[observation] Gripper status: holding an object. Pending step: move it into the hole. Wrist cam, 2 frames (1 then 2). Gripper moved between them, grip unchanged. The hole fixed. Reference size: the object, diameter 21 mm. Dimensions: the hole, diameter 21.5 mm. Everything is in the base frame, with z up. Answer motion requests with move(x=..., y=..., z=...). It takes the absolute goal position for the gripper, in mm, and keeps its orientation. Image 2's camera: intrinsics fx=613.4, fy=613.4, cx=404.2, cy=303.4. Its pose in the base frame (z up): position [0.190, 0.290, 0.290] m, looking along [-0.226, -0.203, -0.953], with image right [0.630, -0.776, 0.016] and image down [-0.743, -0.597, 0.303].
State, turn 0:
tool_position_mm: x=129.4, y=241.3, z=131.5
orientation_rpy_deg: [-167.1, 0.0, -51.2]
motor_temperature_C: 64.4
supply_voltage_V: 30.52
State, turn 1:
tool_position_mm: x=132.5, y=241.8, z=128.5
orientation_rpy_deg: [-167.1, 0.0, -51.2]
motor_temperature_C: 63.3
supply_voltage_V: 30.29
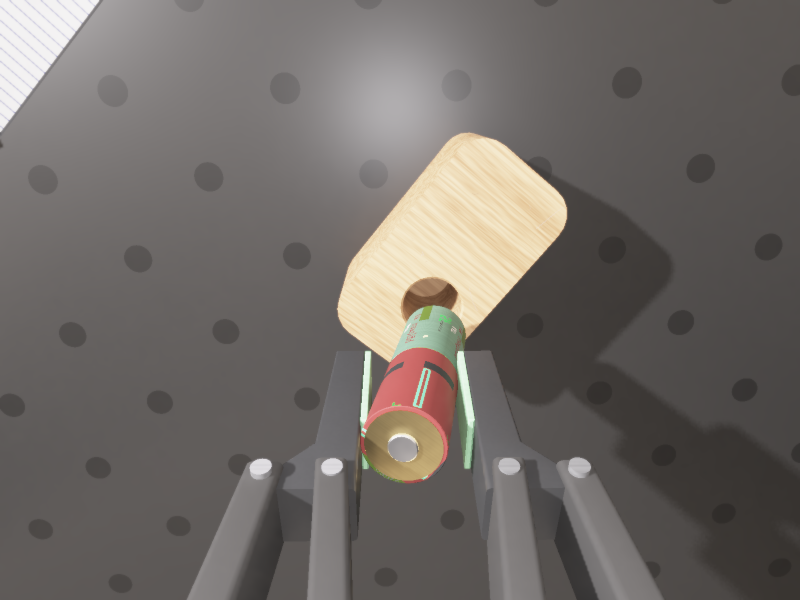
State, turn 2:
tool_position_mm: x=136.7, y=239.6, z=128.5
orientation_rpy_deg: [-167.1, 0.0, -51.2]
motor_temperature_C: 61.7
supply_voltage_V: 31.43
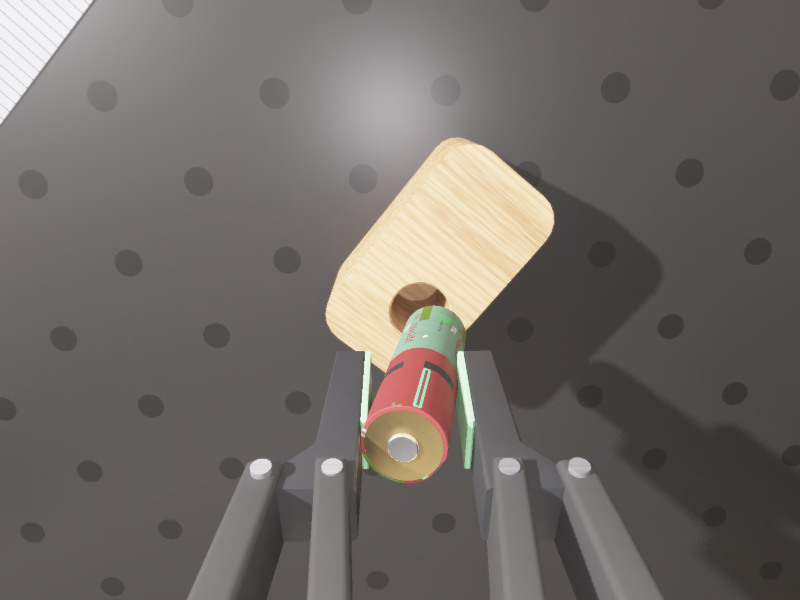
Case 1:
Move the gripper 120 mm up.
move(x=136.7, y=239.6, z=248.5)
